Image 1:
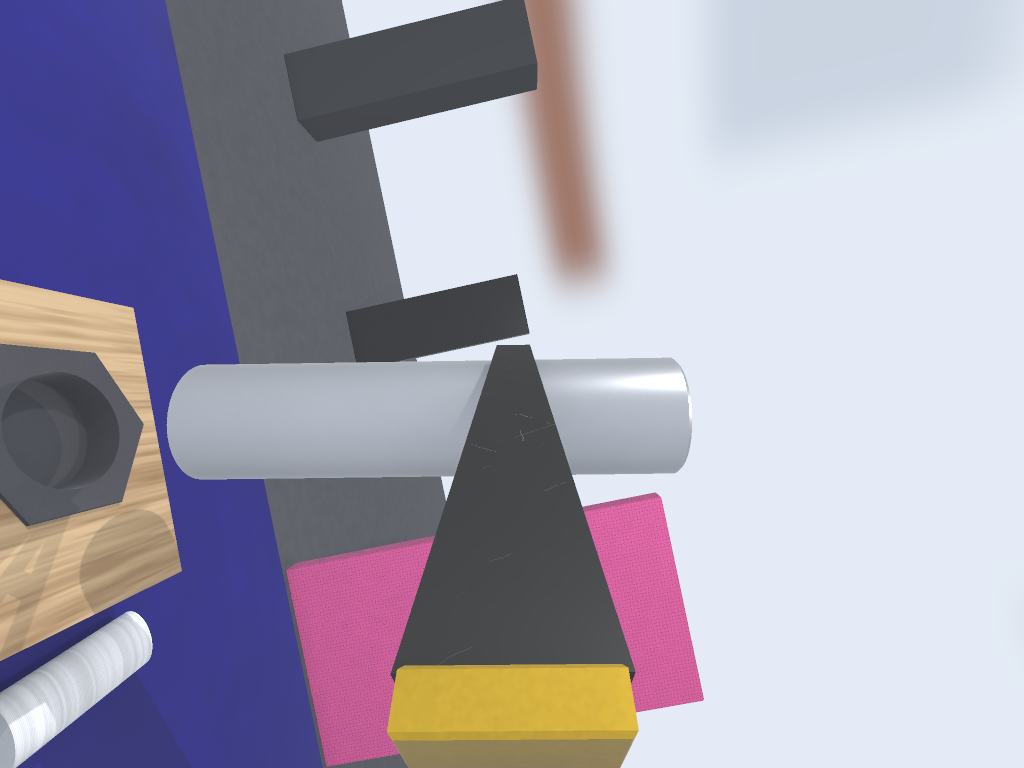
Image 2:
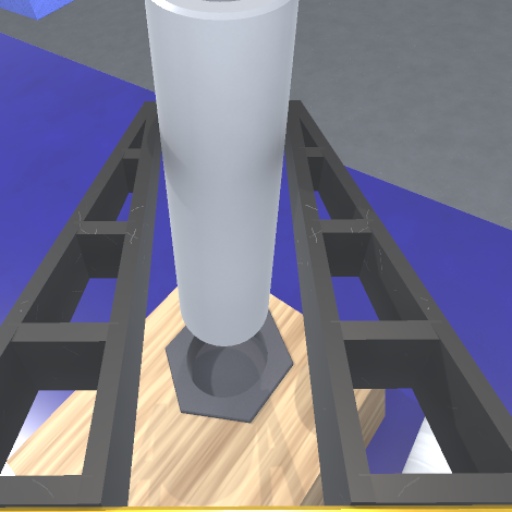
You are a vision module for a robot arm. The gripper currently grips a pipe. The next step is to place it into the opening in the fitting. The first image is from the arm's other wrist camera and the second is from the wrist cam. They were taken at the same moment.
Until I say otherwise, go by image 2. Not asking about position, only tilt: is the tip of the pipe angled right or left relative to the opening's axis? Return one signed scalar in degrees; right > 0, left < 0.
-8
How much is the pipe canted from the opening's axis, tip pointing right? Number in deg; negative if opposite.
-8
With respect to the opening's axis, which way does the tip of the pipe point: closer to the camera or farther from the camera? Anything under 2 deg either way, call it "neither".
Farther
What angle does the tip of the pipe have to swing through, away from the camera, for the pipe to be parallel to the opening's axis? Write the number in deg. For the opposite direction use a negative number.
-8
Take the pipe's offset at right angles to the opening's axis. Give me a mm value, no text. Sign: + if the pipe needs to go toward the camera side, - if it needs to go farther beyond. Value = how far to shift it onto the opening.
-3.7
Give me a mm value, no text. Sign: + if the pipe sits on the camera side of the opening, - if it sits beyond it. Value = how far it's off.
3.7
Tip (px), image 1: (207, 421)
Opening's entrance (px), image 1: (67, 429)
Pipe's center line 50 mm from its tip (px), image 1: (381, 419)
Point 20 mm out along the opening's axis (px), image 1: (133, 415)
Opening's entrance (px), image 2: (226, 354)
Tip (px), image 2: (224, 301)
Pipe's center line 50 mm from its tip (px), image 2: (223, 218)
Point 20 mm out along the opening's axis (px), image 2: (218, 327)
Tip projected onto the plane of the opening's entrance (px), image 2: (241, 358)
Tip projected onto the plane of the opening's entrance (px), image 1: (78, 448)
